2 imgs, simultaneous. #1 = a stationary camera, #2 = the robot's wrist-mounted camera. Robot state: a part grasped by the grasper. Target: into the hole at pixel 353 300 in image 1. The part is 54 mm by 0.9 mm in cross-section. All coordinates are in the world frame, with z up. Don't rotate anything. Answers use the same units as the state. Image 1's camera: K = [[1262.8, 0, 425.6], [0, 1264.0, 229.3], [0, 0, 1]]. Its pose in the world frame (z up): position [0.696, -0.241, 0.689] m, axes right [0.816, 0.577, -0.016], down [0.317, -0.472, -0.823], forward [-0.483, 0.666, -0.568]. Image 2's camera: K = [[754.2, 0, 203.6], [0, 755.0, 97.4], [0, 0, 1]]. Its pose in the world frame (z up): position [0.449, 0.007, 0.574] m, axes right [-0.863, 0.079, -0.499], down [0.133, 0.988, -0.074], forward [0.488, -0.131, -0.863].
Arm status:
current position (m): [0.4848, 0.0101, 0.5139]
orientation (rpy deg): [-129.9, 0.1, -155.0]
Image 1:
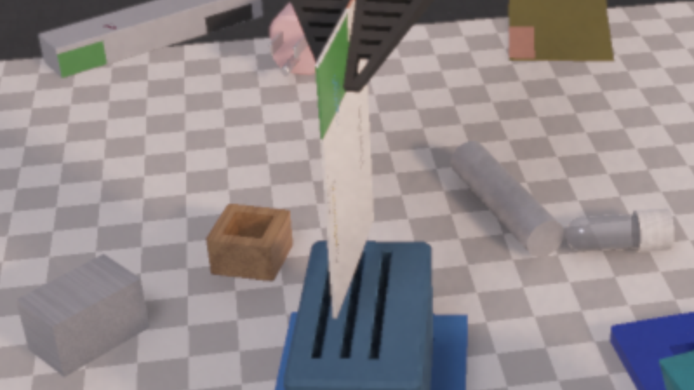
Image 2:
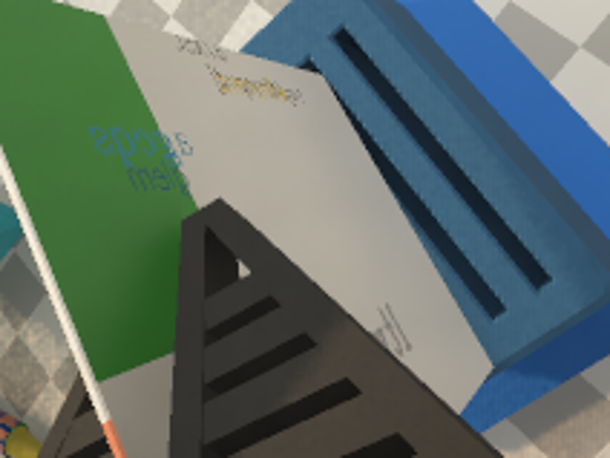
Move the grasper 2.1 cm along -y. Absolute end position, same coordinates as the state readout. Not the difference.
[0.4848, -0.0109, 0.5139]

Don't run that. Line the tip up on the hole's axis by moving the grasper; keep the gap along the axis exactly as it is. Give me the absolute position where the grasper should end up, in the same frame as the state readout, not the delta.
[0.4879, 0.0047, 0.5139]
